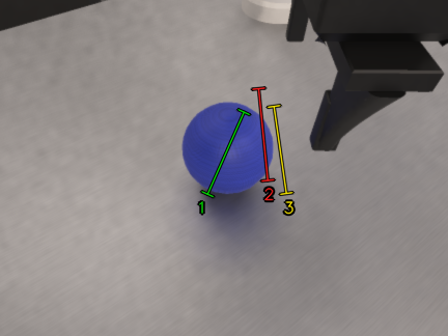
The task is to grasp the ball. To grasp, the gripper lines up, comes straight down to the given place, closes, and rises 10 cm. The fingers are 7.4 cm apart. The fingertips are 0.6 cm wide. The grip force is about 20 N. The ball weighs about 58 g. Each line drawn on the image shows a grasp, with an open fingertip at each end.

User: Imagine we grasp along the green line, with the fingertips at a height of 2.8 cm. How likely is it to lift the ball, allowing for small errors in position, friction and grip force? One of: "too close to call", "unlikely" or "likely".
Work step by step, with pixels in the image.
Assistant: Open fingertips: (207, 194) and (243, 112)
Way in: clear.
The fingers overlap it by 2.9 cm from their tips.
Width at the pads: 5.6 cm
Once gripped, the pads press on it head-on.
Weight: about 58 g
Center of mass: (227, 148), 0.1 cm horizontally from the middle of where it's gripped
The pads can hold that.
Answer: likely
